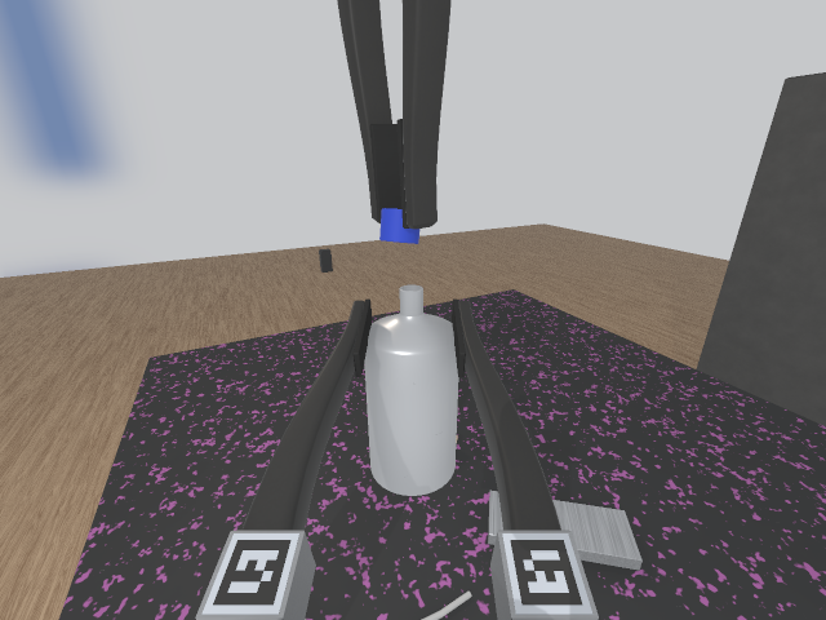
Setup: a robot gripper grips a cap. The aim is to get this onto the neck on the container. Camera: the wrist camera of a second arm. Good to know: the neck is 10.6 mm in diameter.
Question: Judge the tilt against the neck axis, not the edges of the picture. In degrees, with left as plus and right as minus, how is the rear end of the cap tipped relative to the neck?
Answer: -6°
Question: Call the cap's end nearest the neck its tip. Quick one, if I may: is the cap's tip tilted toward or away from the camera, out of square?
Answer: Toward
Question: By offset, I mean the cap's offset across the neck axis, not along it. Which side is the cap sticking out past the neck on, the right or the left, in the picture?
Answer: left
